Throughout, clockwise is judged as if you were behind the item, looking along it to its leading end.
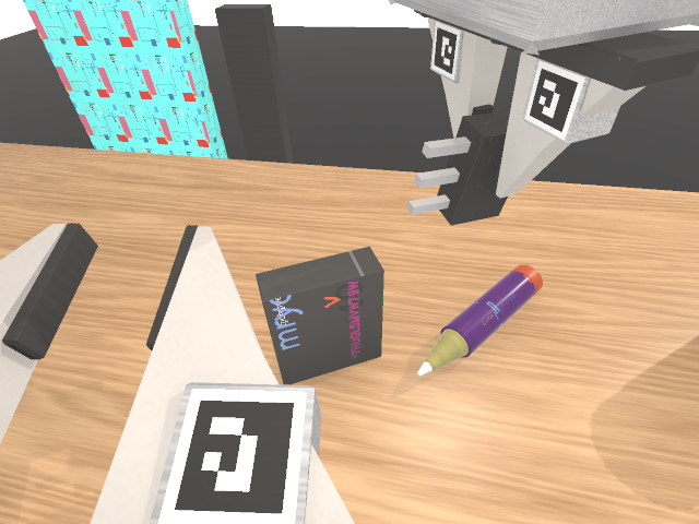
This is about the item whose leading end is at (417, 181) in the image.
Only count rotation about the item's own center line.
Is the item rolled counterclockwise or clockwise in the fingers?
Counterclockwise
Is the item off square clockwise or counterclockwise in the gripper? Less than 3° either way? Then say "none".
Counterclockwise
